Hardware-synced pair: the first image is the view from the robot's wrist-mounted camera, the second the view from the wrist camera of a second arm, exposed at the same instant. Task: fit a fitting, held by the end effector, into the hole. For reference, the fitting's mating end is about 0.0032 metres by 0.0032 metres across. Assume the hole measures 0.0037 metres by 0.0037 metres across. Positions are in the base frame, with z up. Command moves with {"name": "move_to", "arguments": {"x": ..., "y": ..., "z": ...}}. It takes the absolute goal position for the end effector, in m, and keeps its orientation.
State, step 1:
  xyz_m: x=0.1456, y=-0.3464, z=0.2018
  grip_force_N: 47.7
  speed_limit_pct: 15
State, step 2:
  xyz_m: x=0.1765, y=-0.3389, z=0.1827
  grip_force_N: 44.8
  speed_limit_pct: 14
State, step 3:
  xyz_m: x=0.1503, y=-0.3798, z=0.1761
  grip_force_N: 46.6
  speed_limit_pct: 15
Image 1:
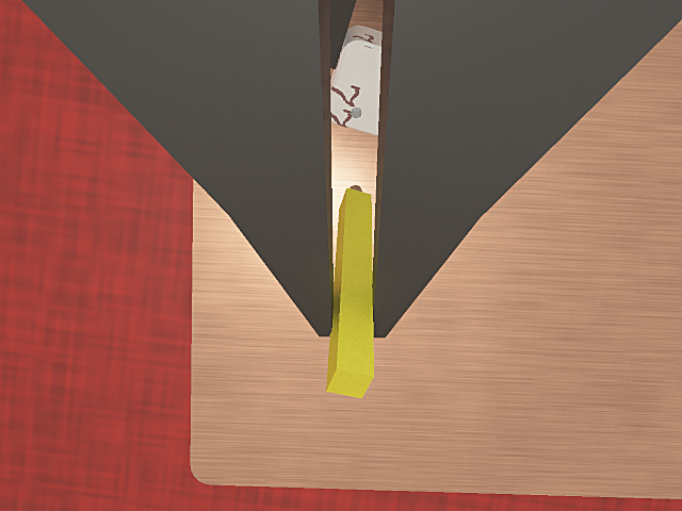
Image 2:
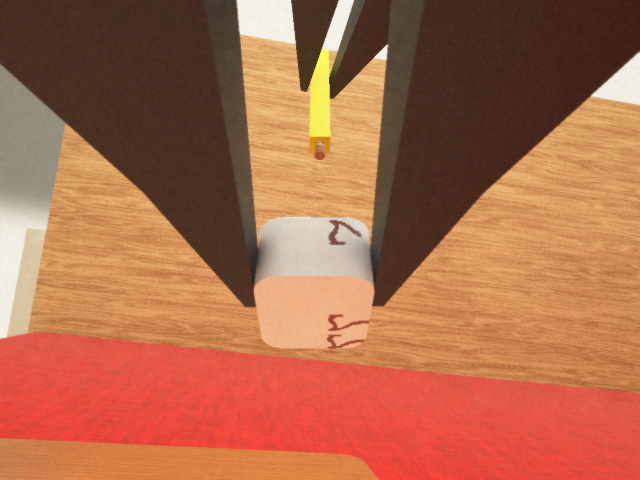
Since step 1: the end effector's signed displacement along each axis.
x=0.0047, y=-0.0334, z=-0.0257

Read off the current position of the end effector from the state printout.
x=0.1503, y=-0.3798, z=0.1761
